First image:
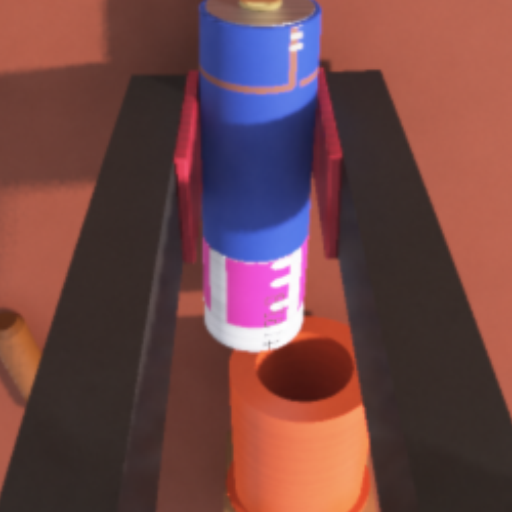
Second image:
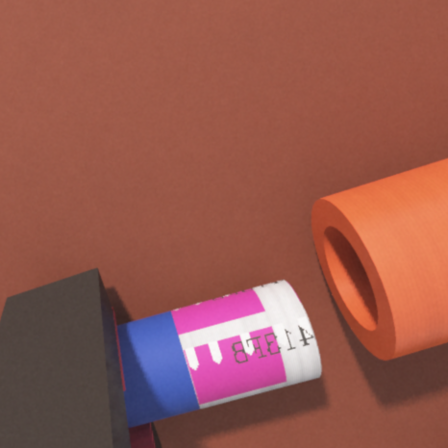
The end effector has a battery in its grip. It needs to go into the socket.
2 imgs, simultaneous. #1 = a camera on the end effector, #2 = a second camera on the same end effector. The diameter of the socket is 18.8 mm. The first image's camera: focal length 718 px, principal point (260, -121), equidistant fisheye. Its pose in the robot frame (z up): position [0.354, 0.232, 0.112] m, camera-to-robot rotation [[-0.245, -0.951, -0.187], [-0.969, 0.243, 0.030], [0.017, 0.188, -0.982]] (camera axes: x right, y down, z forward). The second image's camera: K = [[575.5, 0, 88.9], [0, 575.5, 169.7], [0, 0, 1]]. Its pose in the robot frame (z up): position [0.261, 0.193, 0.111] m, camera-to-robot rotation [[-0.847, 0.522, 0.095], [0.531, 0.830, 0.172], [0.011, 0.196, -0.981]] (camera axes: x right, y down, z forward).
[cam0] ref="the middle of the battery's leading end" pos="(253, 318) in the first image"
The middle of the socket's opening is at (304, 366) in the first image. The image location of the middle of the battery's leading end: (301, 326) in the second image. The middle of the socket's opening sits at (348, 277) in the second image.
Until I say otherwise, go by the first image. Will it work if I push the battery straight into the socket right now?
Not yet. Move the battery 10 mm to the right and 5 mm toward the viewer. Then slide it straight in.
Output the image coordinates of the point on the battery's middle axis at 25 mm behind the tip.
(255, 219)
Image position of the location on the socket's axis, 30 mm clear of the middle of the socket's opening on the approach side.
(309, 255)
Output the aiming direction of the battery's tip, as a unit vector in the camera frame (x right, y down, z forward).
[-0.02, 0.98, 0.18]
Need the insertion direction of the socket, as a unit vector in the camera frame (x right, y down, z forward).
[0.01, 0.98, 0.19]
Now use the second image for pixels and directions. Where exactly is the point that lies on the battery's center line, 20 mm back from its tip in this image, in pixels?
(198, 354)
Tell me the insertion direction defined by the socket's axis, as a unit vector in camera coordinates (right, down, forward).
[0.95, -0.31, -0.05]
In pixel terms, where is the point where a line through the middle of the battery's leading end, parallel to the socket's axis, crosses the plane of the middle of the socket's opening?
(347, 312)
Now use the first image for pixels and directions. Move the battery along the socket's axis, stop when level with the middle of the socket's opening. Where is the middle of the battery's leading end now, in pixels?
(253, 348)
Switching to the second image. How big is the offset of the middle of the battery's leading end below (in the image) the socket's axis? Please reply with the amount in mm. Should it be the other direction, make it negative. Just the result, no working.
6
